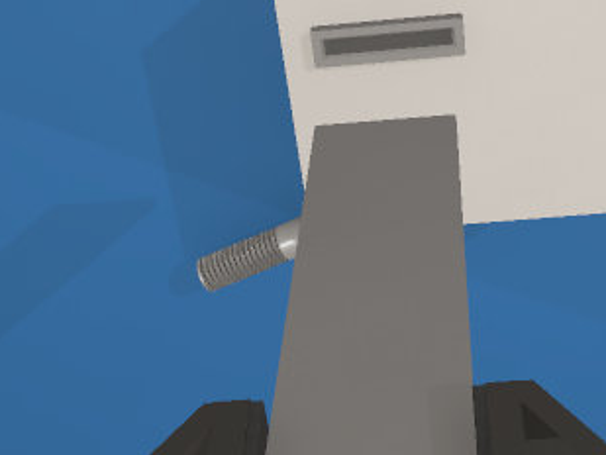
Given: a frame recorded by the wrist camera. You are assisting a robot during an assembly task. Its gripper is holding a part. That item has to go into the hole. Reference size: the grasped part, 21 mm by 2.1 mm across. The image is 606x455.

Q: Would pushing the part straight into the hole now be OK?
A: Yes. It's lined up and straight, so guide it straight in.
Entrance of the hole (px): (388, 43)
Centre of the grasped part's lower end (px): (385, 125)
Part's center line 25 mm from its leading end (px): (381, 220)
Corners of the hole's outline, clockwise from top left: (323, 41), (451, 29), (453, 45), (325, 57)
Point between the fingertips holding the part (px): (371, 421)
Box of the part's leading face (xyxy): [314, 113, 456, 136]
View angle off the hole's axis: 25°
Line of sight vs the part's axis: 30°
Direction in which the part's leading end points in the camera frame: [0.03, -0.45, 0.89]

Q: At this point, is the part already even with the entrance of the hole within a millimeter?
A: No
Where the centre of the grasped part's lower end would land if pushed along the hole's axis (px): (387, 42)
